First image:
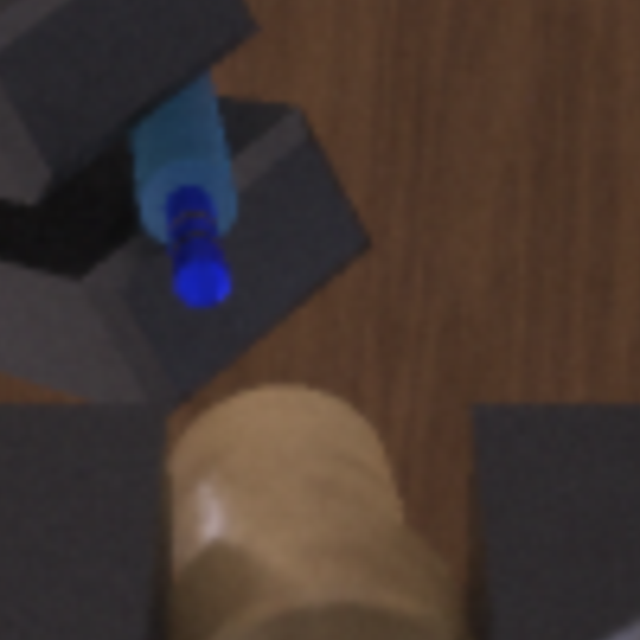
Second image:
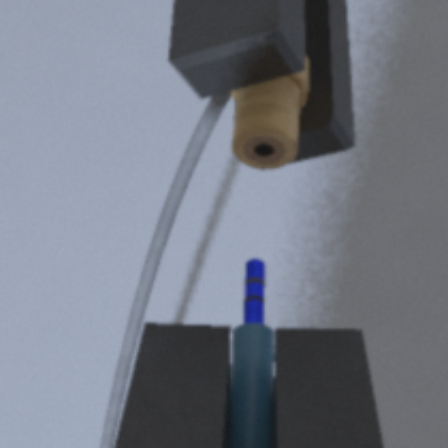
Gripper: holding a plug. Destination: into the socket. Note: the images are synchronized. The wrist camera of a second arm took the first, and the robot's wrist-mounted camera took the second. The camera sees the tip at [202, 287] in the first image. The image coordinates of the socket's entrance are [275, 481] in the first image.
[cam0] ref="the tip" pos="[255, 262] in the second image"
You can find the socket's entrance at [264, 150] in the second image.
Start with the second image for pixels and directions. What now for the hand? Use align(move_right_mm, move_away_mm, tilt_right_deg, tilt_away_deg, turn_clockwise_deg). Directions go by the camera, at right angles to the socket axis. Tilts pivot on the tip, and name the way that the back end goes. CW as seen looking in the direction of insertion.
align(0.0, 2.0, -2, 0, 0)
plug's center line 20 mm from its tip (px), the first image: [183, 173]
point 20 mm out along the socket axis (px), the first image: [240, 322]
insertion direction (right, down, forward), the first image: [0.13, 0.37, -0.92]
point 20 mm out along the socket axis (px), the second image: [257, 235]
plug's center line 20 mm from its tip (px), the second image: [252, 365]
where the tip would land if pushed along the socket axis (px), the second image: [264, 143]
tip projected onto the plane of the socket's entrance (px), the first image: [245, 497]
